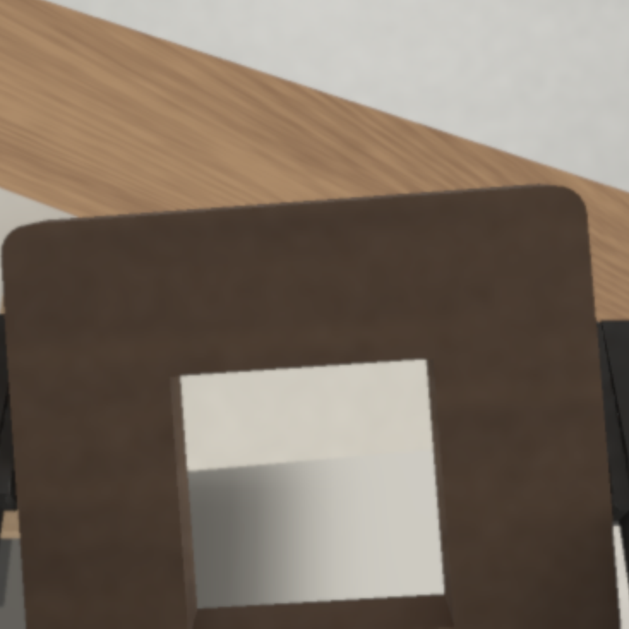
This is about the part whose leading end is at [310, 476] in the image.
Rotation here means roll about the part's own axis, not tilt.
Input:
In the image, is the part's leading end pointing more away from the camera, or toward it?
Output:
away

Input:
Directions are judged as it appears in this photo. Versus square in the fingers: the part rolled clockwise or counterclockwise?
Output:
counterclockwise
